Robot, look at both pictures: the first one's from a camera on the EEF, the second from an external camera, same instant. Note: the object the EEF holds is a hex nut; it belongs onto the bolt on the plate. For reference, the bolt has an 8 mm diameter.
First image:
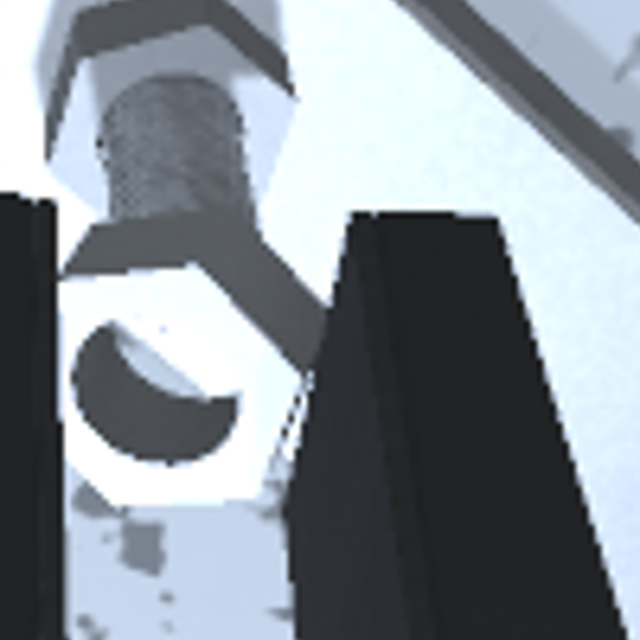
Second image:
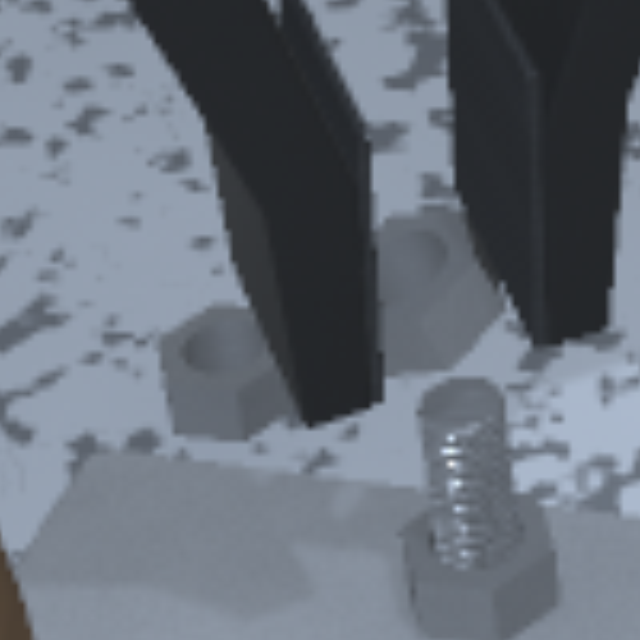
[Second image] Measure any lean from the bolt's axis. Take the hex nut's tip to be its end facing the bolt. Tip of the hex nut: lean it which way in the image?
Left
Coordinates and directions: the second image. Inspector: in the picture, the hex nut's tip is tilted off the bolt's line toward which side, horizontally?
Right
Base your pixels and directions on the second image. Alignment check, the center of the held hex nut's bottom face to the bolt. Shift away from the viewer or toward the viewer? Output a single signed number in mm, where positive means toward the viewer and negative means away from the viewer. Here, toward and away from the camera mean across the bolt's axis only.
1.5
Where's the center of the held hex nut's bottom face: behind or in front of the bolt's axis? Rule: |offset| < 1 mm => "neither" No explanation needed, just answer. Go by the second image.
behind
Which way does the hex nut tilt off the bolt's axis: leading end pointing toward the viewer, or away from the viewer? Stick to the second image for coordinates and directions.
away
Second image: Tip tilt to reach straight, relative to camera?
4.5° toward the camera.
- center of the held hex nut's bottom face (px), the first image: [192, 325]
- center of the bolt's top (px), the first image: [191, 273]
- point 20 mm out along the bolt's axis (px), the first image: [224, 488]
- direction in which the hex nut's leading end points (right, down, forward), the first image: [0.41, -0.52, 0.75]
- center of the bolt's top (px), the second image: [460, 402]
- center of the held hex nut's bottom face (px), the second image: [435, 319]
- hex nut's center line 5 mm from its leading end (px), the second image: [411, 281]
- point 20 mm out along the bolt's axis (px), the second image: [438, 219]
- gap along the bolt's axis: 8.3 mm
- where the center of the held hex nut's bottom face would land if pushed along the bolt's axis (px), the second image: [444, 394]
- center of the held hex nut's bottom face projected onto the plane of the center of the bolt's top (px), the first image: [179, 243]
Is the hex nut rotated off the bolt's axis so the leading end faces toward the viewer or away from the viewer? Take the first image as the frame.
away
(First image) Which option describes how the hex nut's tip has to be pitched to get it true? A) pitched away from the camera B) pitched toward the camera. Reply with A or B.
B
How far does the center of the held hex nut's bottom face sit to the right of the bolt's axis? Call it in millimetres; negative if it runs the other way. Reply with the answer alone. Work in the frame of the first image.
-0.4
